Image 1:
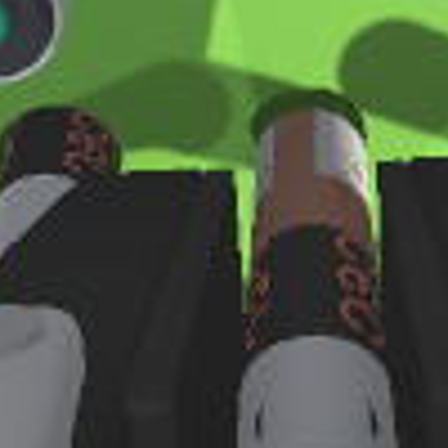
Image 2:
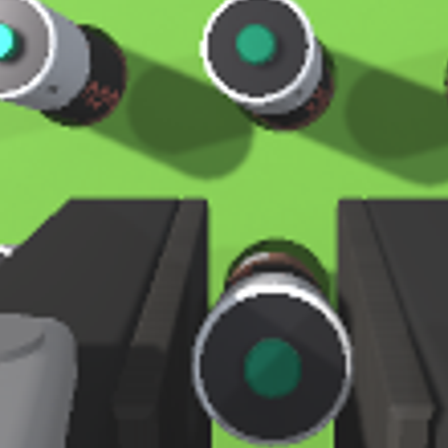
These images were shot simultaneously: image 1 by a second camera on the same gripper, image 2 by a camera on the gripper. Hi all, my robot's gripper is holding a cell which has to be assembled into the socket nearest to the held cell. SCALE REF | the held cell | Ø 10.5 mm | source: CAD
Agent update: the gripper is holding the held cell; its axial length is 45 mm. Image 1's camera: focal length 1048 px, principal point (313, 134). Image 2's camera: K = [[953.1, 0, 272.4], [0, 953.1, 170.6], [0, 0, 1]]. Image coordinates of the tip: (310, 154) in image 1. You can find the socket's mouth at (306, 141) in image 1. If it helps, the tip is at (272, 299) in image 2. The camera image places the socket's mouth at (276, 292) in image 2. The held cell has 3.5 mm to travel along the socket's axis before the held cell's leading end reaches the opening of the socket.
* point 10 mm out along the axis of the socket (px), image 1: (319, 194)
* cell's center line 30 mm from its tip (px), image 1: (314, 363)
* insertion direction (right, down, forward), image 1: [-0.13, -0.48, 0.87]
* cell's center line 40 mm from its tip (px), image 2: (272, 356)
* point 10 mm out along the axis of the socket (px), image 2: (265, 300)
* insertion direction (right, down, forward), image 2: [0.12, 0.04, 0.99]
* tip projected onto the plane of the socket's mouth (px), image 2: (276, 296)
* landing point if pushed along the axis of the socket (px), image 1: (305, 137)
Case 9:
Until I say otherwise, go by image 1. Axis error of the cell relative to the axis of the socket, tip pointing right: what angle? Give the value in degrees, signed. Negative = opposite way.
+7
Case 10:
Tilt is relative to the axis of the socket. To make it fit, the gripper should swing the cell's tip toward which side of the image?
Left
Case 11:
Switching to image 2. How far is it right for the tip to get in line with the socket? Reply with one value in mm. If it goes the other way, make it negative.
0.0
